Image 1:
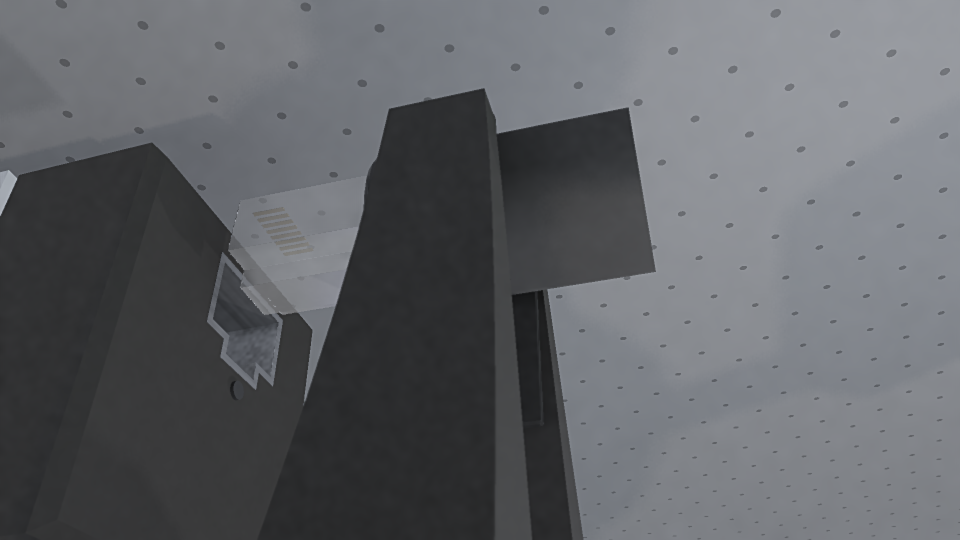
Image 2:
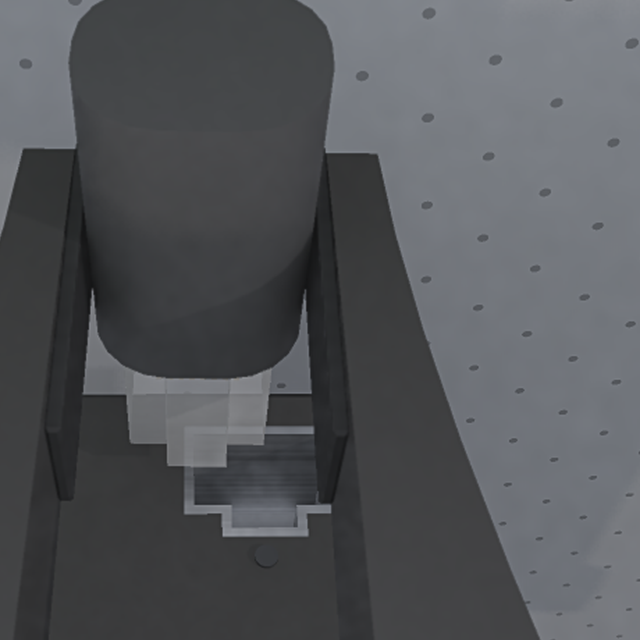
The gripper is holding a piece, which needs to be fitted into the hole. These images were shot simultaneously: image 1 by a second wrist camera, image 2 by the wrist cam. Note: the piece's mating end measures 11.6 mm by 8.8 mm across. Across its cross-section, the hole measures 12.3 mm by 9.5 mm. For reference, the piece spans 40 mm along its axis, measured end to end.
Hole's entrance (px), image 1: x=248, y=321
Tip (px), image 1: x=259, y=259
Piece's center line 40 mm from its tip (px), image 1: x=637, y=191
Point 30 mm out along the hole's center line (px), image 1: x=511, y=271
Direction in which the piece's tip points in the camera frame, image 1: [-0.96, 0.16, 0.21]
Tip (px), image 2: x=197, y=413
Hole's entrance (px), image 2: x=262, y=469
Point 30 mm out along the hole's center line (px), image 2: x=283, y=244
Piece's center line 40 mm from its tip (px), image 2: x=201, y=59
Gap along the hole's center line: 4.1 mm
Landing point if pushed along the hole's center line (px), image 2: x=197, y=437
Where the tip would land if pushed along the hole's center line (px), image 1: x=225, y=266
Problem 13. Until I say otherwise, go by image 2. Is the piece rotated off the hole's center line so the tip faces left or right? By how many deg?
Left, 0.3 degrees
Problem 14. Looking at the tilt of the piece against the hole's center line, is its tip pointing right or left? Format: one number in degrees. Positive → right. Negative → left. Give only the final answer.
-0.3
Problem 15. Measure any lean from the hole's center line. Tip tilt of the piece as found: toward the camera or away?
As found, the tip is tilted 1.5° away from the camera.
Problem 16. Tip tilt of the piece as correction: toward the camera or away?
As correction, the tip should be tilted 1.5° toward the camera.
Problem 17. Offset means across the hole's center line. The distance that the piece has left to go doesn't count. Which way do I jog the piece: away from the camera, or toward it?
toward
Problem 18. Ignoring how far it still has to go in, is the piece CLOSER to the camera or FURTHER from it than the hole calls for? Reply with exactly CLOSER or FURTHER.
FURTHER
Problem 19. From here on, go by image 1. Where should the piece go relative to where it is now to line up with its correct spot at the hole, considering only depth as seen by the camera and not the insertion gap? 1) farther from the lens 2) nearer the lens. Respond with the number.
1
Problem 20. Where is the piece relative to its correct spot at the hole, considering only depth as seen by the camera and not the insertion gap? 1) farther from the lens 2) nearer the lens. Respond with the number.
2
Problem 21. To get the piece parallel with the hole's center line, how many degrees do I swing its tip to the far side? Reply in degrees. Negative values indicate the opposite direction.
-0.9
